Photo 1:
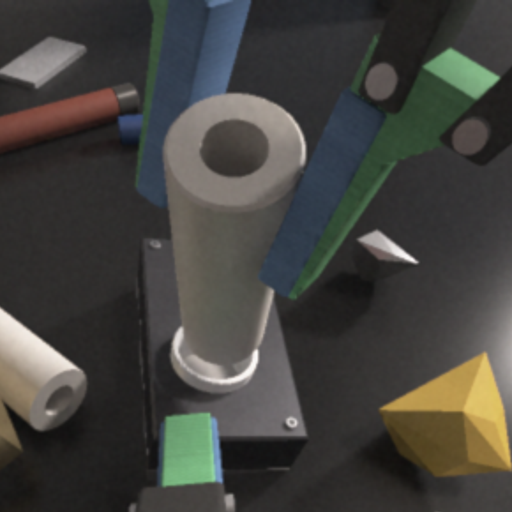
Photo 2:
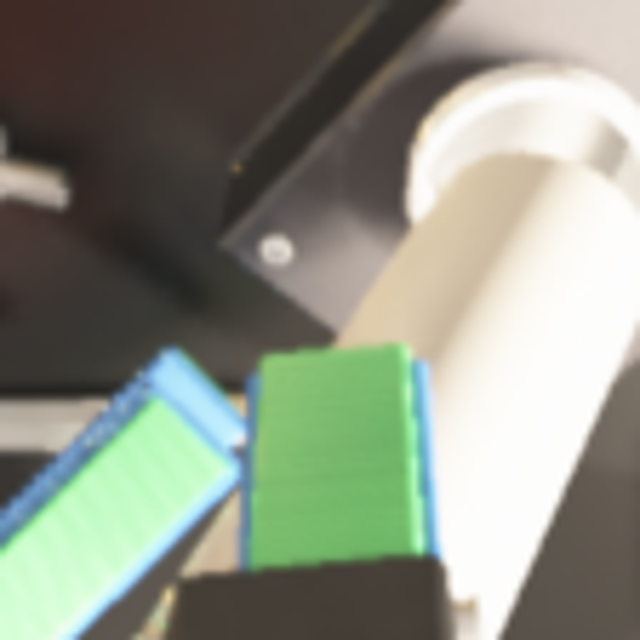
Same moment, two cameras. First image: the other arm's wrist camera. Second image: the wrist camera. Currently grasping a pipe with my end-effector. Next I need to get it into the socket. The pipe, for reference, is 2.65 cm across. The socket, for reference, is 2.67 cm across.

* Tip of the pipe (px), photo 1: (223, 327)
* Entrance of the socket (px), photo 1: (215, 348)
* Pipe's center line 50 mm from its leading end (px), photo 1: (228, 235)
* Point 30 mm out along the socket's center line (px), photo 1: (234, 282)
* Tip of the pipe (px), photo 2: (536, 254)
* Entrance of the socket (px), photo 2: (535, 200)
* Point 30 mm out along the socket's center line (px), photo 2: (555, 330)
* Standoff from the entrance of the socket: 0.0119 m
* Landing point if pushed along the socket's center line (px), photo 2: (529, 206)
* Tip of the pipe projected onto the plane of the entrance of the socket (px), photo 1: (216, 351)
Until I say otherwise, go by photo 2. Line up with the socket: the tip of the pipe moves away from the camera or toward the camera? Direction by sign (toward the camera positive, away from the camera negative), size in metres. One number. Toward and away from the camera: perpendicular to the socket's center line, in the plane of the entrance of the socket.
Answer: 0.0007
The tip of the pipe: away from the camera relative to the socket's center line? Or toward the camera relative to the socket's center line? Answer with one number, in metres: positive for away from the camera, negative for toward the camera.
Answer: 0.0007
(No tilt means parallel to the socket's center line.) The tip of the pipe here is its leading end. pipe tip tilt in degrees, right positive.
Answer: 21
